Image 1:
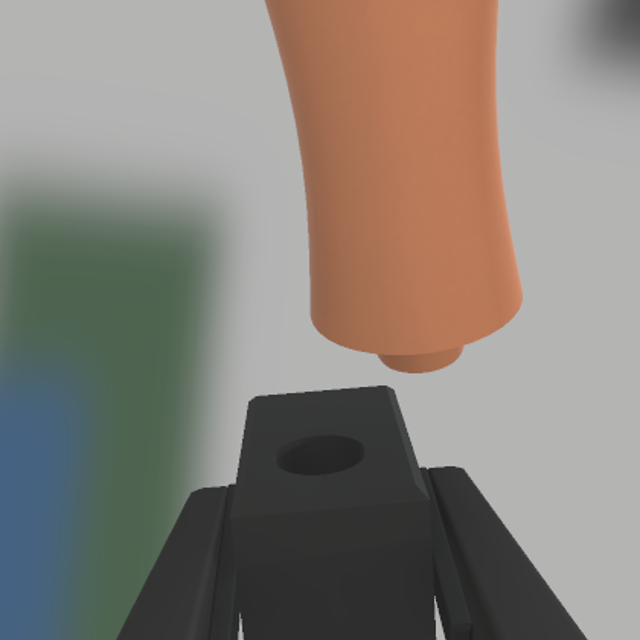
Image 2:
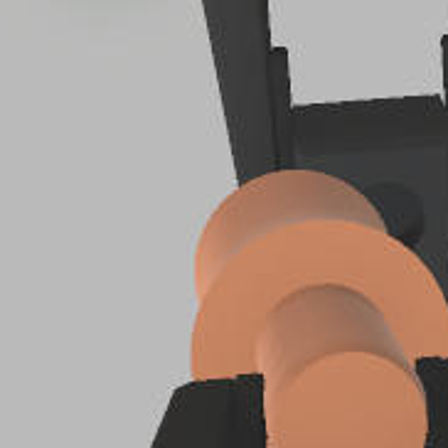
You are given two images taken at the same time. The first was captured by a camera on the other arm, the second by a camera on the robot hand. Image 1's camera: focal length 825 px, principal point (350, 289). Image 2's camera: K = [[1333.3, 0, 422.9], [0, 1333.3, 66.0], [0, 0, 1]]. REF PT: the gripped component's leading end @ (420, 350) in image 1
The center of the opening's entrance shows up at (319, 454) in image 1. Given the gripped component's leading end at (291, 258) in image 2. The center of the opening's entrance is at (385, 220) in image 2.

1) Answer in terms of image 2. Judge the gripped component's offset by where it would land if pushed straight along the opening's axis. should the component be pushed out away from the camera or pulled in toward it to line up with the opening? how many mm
pushed out away from the camera, 1 mm
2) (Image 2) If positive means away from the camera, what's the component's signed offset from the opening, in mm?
-1 mm
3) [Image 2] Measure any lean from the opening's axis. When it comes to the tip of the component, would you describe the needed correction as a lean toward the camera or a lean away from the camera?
Toward
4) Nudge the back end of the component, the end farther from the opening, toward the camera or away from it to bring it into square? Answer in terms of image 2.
Away from it
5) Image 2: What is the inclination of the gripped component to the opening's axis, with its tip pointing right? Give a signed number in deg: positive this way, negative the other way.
-5
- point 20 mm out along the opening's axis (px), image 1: (307, 294)
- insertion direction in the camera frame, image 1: [0.07, 0.97, 0.24]
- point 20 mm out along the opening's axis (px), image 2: (397, 281)
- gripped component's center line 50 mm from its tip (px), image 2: (327, 359)
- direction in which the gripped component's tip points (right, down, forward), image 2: [-0.16, -0.04, 0.99]
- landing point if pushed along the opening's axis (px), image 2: (291, 222)
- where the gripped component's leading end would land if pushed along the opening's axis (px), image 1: (425, 448)
